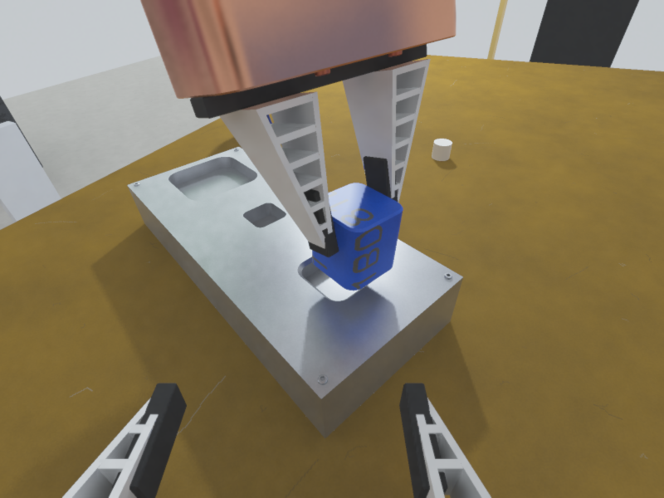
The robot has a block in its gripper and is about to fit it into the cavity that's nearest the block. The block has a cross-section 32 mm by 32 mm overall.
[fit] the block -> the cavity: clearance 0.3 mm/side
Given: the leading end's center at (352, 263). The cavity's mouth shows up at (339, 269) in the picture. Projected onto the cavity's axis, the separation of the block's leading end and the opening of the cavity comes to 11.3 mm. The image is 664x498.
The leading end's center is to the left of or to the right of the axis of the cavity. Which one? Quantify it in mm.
6.8 mm right

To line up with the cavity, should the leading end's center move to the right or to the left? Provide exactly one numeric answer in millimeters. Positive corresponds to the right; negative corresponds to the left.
-6.8

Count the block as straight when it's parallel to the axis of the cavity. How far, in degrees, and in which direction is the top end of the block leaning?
3° to the right

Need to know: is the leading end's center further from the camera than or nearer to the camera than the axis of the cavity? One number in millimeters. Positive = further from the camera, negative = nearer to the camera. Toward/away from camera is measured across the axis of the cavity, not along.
-7.4

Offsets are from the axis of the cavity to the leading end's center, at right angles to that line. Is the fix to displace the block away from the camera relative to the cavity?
Yes

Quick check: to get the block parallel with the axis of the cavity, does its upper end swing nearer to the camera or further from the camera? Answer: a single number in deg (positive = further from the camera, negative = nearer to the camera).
-2

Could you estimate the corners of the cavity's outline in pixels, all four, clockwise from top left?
(296, 268), (340, 242), (382, 270), (337, 302)

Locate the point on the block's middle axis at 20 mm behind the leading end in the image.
(355, 230)

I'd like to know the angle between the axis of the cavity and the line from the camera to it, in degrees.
47

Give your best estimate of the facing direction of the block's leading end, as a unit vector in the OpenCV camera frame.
[-0.03, 0.78, 0.62]

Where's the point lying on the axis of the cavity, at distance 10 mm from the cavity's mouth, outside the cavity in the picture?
(338, 255)

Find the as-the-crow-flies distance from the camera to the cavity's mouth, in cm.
19.0 cm

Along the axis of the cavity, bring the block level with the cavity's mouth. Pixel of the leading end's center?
(352, 279)
